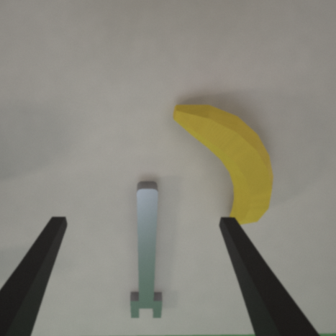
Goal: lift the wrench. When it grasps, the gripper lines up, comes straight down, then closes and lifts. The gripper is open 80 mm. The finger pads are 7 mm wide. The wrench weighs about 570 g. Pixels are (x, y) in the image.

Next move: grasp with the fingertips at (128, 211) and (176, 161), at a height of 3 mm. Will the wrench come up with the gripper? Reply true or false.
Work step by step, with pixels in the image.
Way in: clear.
The fingers overlap it by 9 mm from their tips.
They meet a corner or a slope.
That's too steep for friction to hold.
Answer: false
